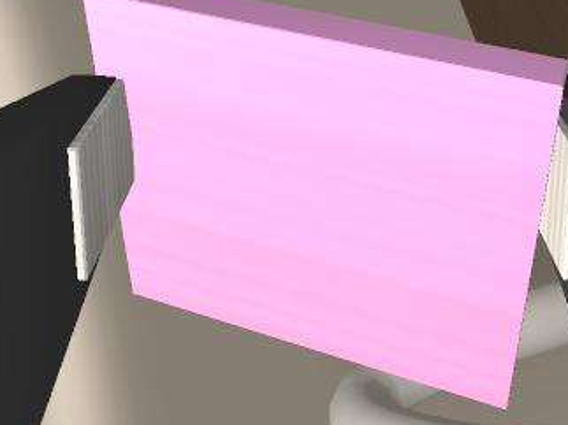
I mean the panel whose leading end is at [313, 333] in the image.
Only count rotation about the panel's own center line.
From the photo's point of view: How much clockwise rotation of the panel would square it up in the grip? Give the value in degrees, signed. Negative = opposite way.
-20
